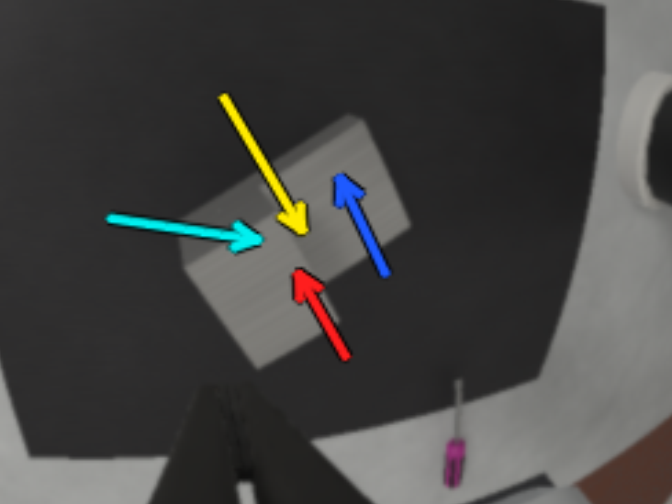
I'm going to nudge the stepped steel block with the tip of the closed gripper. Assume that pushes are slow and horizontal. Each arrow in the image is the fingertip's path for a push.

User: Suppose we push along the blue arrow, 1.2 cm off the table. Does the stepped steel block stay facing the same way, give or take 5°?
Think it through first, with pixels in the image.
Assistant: The push goes from [385, 273] to [340, 179].
In the image, it goes mostly up.
The center of mass is at [282, 247]. Projected to the push's height, it's at [278, 241].
The push's line passes right of the center of mass.
Pushing up, right of the center of mass, turns it counterclockwise.
Answer: No
